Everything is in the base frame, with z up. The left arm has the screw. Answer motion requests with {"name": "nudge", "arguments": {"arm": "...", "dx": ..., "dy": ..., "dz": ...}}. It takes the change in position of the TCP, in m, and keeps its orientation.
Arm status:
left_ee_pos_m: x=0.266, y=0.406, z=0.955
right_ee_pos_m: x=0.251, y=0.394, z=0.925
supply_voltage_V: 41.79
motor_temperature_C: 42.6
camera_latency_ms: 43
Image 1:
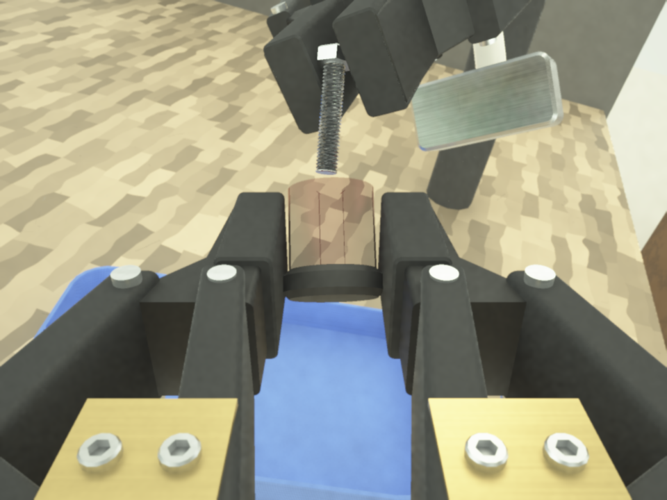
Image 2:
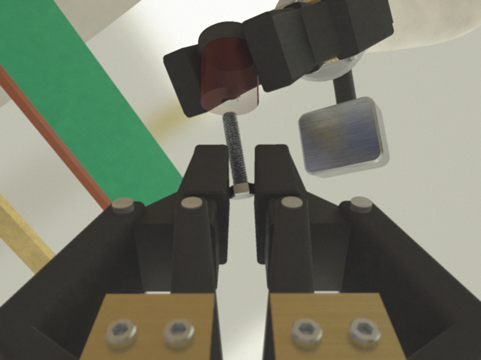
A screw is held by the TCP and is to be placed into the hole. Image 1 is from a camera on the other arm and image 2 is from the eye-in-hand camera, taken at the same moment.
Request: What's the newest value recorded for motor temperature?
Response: 42.6 C

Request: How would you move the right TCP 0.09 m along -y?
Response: {"name": "nudge", "arguments": {"arm": "right", "dx": 0.000, "dy": -0.090, "dz": 0.000}}
